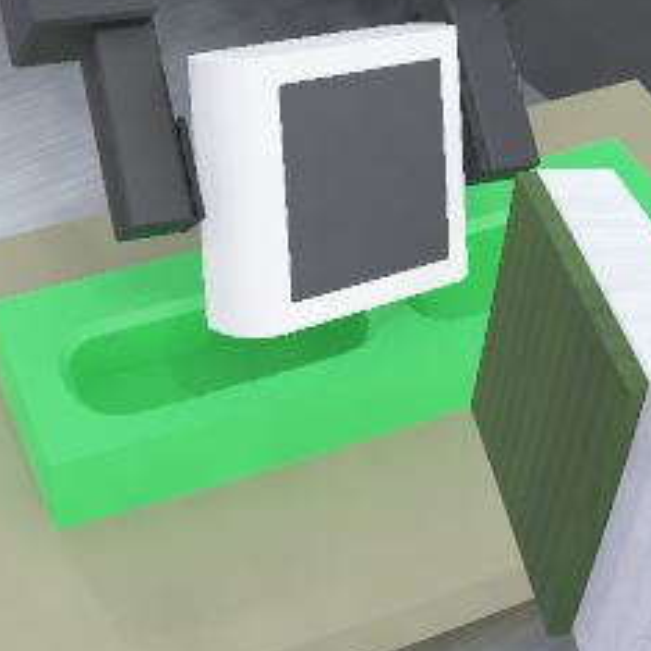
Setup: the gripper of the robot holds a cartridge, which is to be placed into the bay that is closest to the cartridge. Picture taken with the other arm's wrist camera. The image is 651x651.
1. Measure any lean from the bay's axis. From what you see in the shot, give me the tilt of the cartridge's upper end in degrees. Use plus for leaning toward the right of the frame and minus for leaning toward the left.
-8°
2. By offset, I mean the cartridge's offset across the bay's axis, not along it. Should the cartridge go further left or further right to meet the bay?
left
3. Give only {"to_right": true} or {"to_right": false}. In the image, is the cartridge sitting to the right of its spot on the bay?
{"to_right": true}
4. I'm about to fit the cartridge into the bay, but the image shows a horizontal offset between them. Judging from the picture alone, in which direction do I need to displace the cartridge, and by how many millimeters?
Left, 22.2 mm.
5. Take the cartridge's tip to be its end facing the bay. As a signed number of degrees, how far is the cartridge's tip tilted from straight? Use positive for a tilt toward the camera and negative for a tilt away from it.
+29°
